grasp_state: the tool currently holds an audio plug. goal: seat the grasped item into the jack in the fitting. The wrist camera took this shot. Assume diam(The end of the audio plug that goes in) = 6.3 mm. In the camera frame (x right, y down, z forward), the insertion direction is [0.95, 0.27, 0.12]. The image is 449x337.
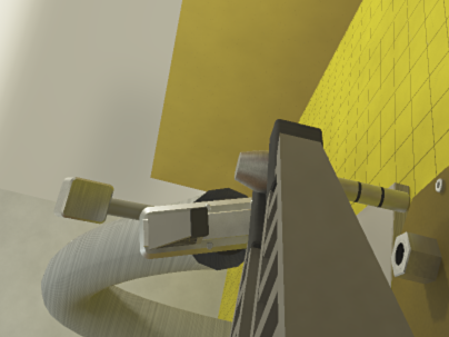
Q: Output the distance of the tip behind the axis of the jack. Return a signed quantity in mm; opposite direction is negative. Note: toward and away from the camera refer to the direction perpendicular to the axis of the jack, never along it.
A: -4.1
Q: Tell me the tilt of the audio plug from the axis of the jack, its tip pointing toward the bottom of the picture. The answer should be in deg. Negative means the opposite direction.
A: -1.8
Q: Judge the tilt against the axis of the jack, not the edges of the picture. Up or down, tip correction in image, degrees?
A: Down 1.8°
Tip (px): (407, 203)
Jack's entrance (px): (399, 254)
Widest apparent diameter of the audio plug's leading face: 14 px
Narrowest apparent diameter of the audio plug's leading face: 5 px
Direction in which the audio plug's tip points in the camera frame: [0.96, 0.24, 0.12]
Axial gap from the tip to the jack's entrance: 2.0 mm
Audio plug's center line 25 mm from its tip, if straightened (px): (332, 183)
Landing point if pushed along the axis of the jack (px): (413, 204)
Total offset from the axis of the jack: 16.1 mm
